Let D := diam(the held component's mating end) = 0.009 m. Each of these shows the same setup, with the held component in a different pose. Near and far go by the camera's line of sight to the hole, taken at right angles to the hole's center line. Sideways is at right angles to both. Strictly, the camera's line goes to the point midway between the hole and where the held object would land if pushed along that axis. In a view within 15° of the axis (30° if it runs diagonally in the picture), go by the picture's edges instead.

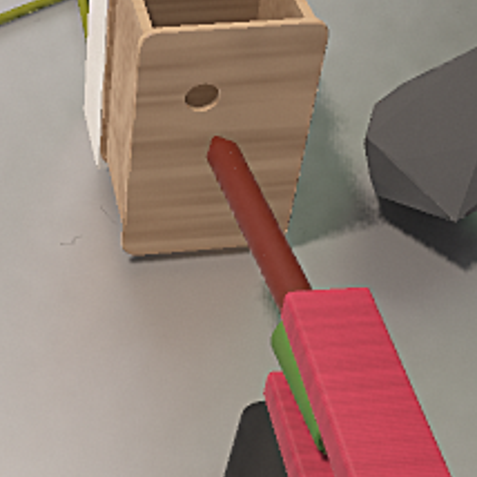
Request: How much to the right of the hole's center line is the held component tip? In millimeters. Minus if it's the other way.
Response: -0.5
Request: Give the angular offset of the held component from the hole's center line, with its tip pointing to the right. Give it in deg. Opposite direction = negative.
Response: -5
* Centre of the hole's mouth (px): (202, 97)

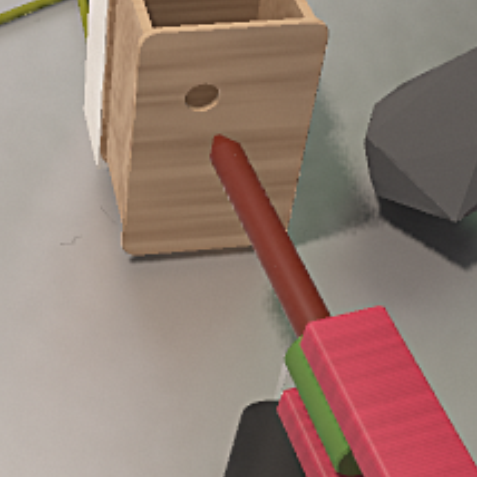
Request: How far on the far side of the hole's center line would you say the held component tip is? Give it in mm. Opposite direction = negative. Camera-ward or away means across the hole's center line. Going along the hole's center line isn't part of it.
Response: -3.9
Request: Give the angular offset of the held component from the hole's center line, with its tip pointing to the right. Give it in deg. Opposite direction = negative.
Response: -5
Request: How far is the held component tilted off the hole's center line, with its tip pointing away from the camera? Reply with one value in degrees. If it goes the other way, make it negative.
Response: -8
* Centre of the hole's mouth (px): (202, 97)

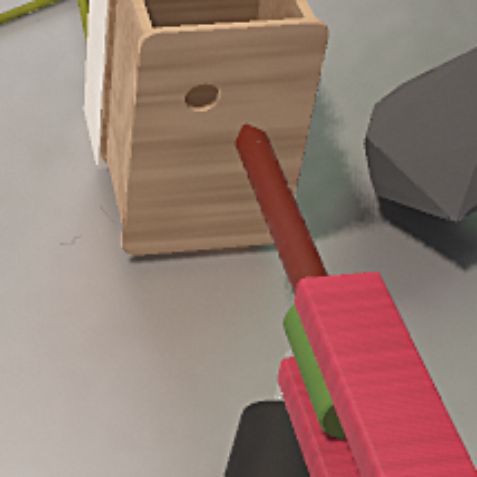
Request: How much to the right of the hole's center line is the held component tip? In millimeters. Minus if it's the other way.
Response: 8.1
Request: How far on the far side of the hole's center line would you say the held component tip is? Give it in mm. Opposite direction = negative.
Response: 4.0
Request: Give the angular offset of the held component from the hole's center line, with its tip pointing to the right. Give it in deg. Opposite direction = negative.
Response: 0
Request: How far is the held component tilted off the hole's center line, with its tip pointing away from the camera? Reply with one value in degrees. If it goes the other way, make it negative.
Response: 0
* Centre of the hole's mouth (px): (202, 97)

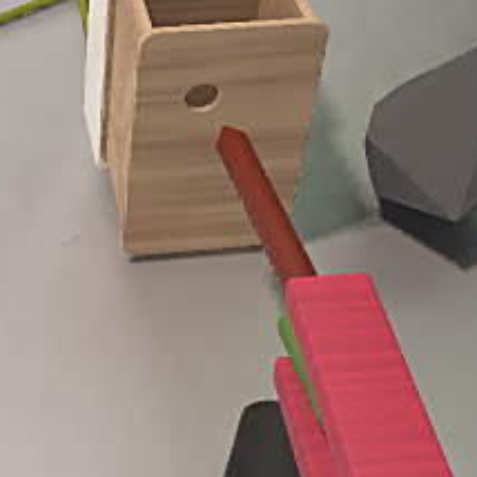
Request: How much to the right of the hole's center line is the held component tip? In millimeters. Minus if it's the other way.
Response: 2.9
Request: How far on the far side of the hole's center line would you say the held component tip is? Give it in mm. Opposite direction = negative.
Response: 3.5
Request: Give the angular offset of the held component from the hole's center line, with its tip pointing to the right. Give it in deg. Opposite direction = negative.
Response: -4
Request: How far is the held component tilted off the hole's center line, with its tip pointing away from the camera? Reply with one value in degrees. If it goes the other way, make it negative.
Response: -2
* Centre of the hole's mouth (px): (202, 97)

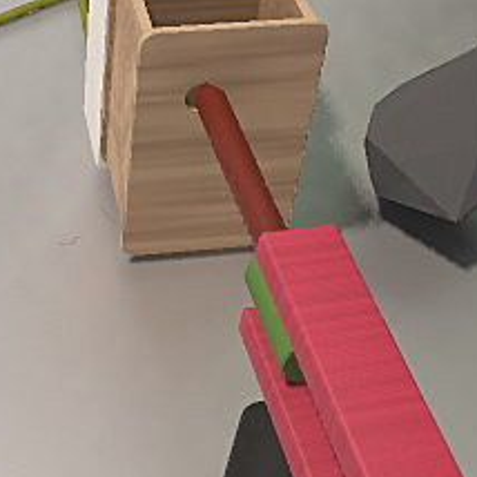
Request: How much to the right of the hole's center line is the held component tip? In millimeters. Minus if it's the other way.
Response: 1.7
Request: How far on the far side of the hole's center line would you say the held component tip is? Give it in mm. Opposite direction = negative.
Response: -4.4
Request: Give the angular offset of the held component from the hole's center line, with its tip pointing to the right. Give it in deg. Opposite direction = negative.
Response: -2
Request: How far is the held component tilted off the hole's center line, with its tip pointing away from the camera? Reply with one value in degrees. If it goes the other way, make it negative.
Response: -4
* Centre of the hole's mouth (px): (202, 97)

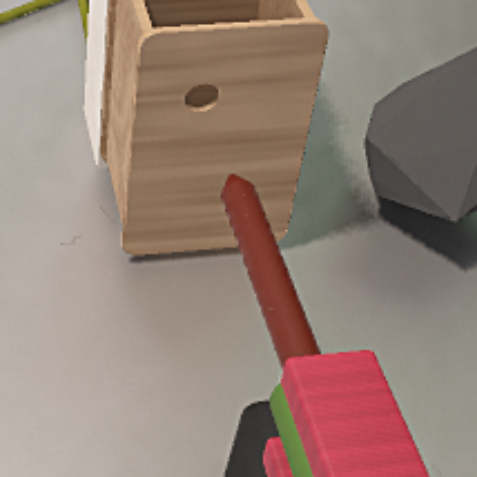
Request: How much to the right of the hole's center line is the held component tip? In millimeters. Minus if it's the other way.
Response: 0.0
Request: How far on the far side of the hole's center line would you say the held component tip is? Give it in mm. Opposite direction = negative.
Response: 0.0
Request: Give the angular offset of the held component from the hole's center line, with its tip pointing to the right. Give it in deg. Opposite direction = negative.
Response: 0
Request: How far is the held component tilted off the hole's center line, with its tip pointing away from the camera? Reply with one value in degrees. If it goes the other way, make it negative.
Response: 0
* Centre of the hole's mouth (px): (202, 97)

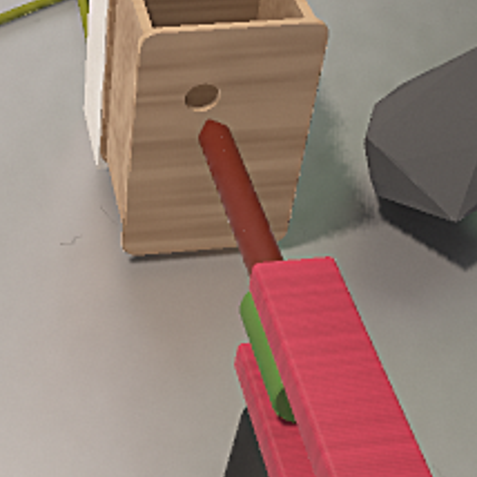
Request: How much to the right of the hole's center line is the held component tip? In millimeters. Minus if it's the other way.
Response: -0.6
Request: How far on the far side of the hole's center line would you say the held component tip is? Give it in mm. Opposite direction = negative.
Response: 1.3
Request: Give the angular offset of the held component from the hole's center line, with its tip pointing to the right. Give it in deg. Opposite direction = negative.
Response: -1
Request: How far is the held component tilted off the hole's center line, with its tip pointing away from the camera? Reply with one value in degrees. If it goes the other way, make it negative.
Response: 2
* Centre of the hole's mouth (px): (202, 97)
